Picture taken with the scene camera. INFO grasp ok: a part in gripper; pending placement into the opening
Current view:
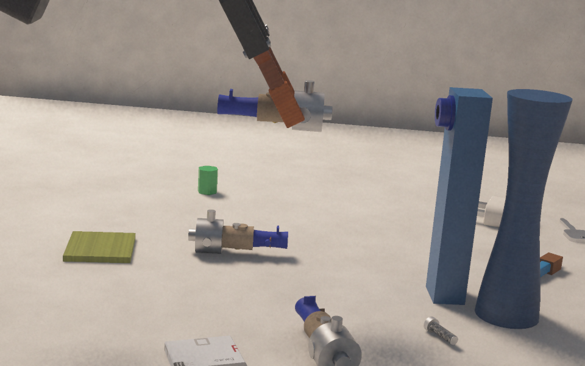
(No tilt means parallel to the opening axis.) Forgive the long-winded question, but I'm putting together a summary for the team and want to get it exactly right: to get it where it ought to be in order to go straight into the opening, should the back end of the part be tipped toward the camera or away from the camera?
Toward

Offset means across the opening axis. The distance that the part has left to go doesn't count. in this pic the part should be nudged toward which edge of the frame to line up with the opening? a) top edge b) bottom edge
a

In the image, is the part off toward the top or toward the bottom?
Bottom
